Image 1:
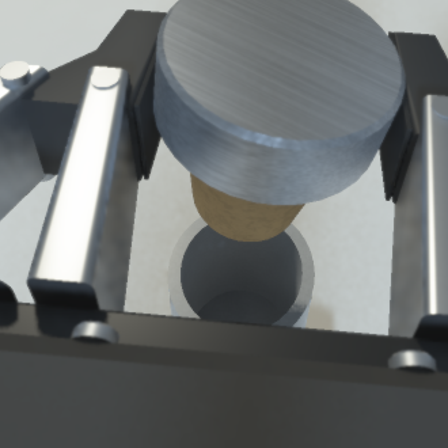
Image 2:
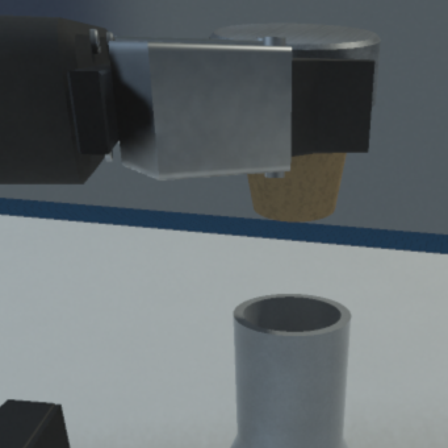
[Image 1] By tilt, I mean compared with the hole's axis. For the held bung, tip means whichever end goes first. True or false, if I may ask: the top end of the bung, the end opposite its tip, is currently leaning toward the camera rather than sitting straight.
True
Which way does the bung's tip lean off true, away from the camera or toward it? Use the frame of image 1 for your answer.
Away
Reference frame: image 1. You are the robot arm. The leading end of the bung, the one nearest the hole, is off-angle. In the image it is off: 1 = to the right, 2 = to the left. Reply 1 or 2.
2
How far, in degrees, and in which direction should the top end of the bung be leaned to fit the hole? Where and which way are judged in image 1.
7° to the left
